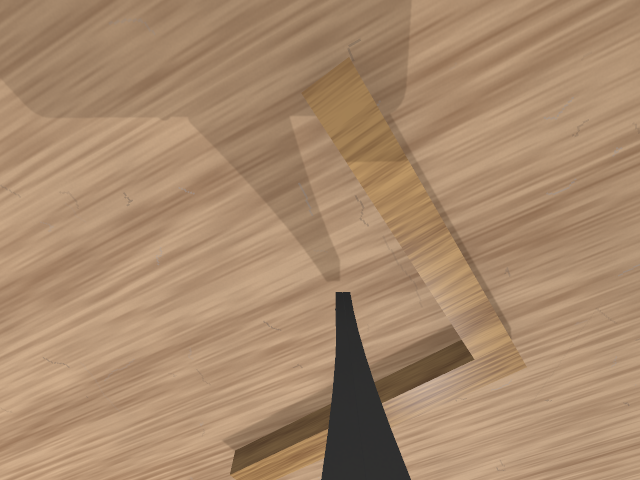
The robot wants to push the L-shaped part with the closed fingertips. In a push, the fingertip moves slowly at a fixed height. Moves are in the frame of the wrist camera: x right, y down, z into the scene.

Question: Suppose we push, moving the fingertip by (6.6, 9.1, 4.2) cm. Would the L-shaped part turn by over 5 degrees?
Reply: No.
